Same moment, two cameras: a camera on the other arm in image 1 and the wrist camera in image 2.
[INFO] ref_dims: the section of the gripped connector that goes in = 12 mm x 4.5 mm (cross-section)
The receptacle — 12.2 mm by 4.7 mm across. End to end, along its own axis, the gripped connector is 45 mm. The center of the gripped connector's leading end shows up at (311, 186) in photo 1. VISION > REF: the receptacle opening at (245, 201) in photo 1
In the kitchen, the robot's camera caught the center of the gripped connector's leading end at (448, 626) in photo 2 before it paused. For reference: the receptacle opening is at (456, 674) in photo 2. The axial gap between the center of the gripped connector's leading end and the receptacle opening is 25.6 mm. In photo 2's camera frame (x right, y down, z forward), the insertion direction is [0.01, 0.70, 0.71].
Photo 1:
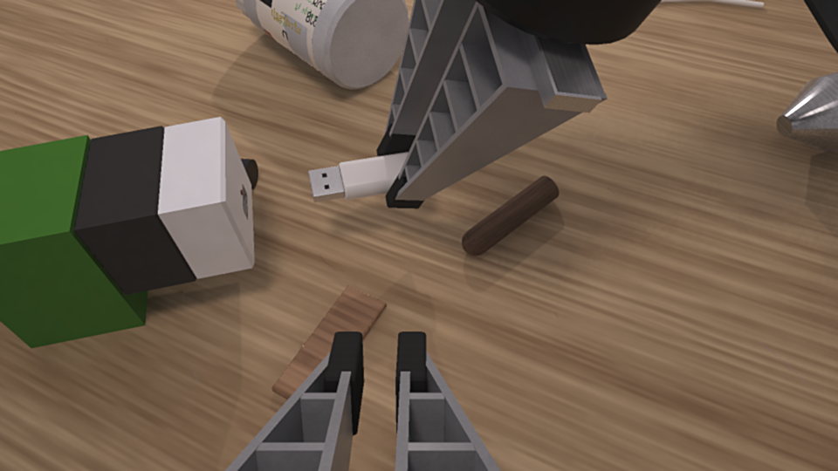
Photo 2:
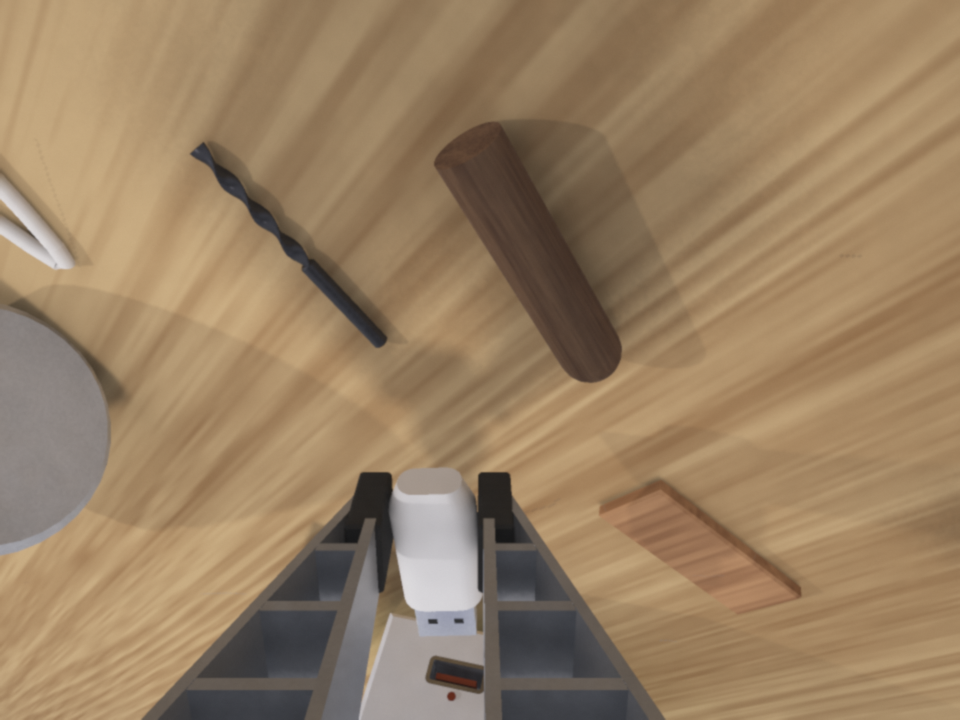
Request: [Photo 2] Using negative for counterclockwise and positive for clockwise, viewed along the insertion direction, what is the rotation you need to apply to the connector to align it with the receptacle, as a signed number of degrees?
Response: +12.4°

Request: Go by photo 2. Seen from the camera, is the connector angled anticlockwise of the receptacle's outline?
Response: Yes

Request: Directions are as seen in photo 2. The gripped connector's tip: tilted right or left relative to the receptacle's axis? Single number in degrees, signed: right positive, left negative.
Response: 1.1

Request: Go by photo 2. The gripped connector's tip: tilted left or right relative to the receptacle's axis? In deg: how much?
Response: Right, 1.1°

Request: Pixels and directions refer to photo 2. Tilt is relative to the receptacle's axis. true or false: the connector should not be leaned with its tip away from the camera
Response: false

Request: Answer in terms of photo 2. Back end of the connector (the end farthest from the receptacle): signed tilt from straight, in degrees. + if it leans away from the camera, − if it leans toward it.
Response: 6.4°

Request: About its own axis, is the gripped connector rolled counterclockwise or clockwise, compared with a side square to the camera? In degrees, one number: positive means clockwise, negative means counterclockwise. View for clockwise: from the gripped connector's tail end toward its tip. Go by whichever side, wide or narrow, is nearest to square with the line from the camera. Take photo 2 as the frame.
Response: 8.8
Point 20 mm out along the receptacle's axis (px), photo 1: (297, 191)
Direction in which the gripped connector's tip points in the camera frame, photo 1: [-0.97, 0.17, -0.17]
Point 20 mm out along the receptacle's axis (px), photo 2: (453, 637)
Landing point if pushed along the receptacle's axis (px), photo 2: (453, 675)
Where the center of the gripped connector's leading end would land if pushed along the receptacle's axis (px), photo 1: (244, 199)

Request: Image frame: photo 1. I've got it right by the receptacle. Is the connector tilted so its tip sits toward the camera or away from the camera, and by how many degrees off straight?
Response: Tip toward the camera, 6.3°

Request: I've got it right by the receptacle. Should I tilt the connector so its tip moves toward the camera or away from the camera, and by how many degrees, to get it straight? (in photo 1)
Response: Tip away from the camera, 6.3°
